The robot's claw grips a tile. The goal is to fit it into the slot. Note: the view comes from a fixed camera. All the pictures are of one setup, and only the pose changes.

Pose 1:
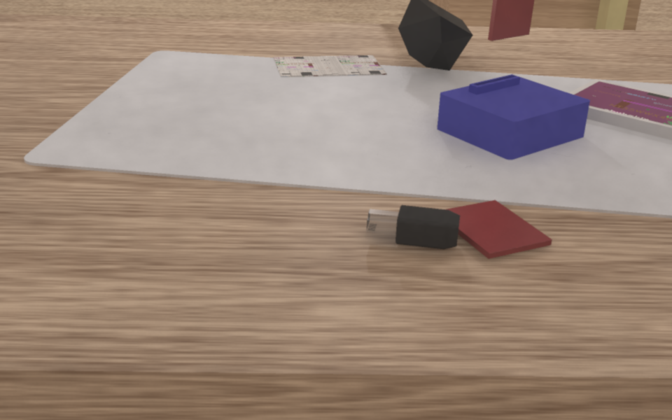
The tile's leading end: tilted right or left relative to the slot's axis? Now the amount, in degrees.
1° left
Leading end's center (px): (508, 37)
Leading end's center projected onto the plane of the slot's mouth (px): (503, 79)

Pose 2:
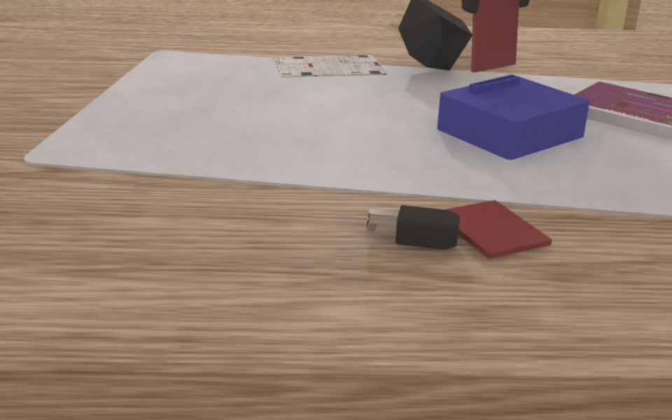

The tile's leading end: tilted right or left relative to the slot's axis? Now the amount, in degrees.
4° right
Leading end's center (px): (493, 68)
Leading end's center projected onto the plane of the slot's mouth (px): (492, 80)

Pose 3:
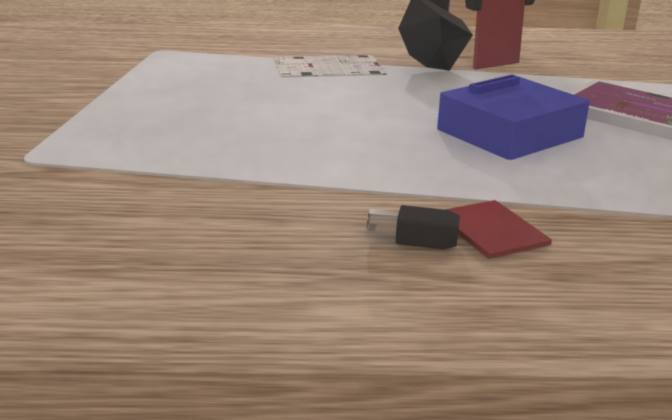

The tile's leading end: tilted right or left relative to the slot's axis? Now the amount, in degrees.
2° right
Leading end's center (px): (496, 65)
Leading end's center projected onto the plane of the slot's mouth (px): (494, 78)

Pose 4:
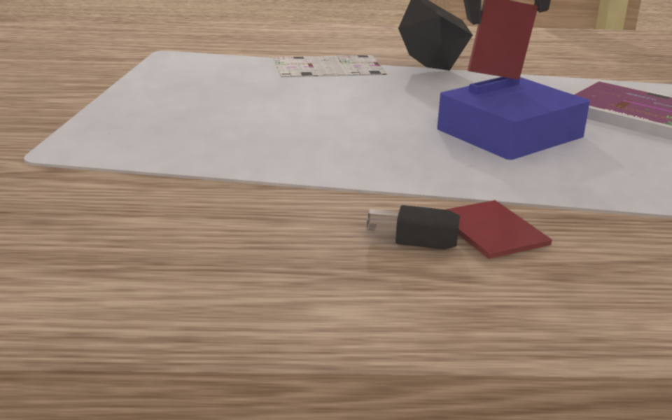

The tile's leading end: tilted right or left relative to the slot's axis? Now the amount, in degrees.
7° left
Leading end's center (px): (493, 75)
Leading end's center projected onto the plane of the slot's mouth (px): (492, 80)

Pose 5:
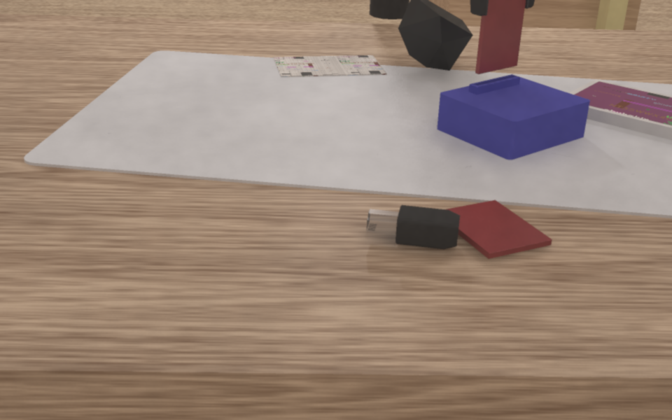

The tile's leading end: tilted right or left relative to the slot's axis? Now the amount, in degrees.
0°
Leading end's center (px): (496, 69)
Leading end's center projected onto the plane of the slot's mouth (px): (495, 80)

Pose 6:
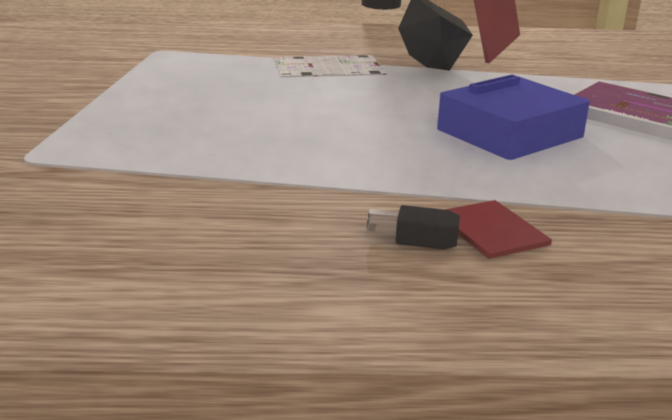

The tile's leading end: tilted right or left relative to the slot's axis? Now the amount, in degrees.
15° right
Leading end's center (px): (503, 48)
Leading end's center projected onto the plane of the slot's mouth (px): (499, 79)

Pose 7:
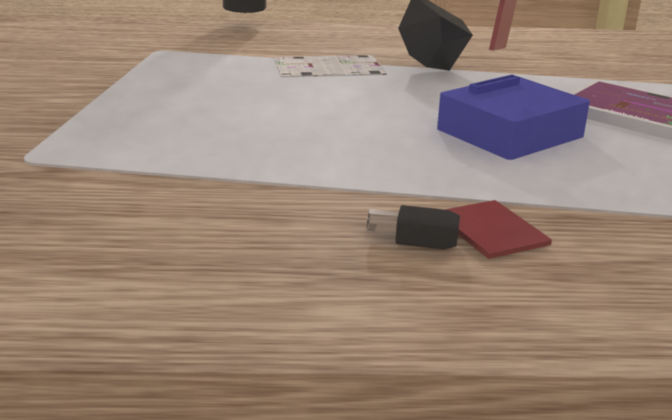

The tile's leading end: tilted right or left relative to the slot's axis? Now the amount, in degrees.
6° left
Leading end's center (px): (497, 48)
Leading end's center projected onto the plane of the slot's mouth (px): (493, 83)
